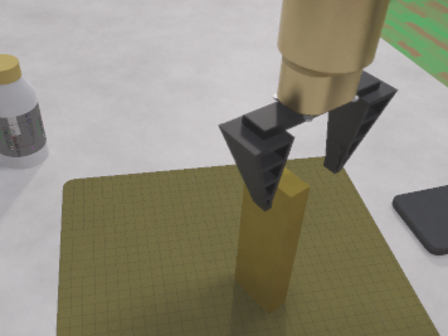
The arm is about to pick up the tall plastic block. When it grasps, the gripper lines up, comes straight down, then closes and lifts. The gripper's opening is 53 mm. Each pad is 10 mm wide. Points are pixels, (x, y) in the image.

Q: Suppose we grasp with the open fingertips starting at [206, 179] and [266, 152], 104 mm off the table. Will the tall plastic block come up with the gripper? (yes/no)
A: no
